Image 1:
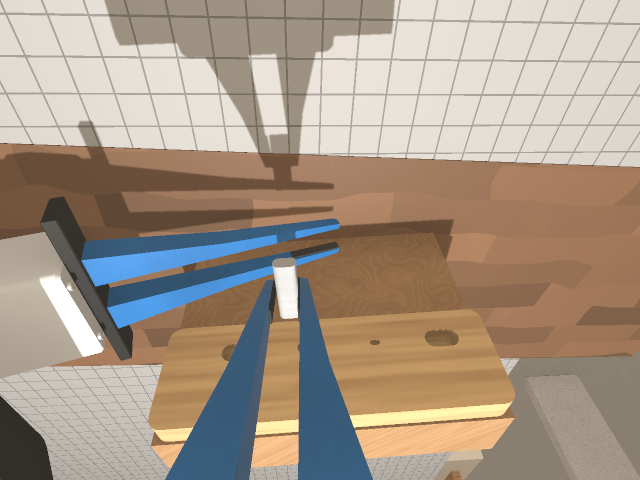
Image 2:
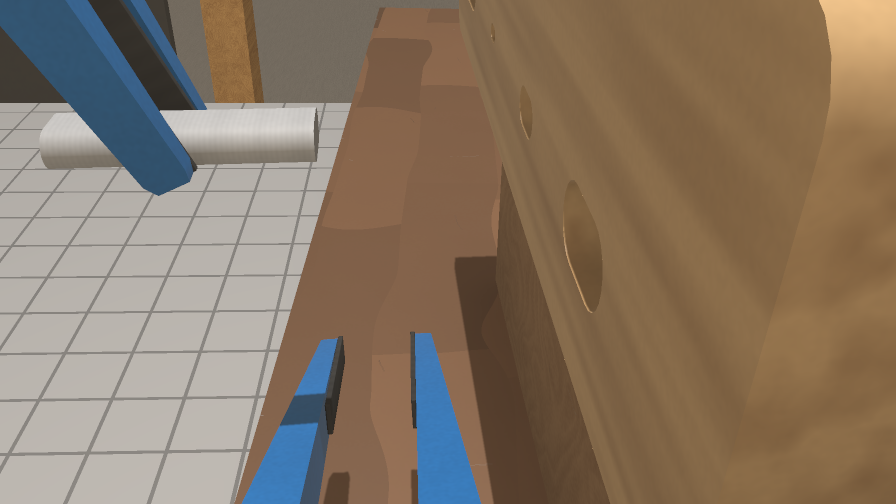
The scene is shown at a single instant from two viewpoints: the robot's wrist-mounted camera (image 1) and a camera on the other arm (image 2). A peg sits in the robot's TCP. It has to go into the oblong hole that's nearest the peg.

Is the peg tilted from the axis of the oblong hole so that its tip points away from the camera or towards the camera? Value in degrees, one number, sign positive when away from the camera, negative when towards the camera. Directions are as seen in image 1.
0.0

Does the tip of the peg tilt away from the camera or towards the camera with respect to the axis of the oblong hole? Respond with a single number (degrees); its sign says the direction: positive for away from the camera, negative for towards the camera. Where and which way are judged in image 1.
0.0

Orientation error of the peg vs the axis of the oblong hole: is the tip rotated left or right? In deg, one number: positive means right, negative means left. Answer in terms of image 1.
0.0

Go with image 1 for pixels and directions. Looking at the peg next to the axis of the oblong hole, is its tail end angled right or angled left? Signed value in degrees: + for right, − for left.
0.0
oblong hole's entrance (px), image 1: (307, 347)
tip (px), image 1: (290, 313)
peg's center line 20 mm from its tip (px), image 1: (286, 283)
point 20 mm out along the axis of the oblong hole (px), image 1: (305, 322)
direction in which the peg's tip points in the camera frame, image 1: [0.02, 0.74, 0.67]
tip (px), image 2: (316, 134)
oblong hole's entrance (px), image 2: (525, 112)
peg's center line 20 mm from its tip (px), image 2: (154, 138)
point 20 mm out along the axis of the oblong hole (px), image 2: (377, 115)
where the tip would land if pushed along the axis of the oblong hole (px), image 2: (533, 129)
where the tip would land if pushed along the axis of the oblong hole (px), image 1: (294, 348)

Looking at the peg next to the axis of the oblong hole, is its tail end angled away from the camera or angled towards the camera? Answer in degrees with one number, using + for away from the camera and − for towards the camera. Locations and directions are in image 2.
0.0

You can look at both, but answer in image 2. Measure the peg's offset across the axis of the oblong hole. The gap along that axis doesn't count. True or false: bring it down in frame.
False

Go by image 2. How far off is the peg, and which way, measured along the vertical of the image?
2.2 mm toward the bottom
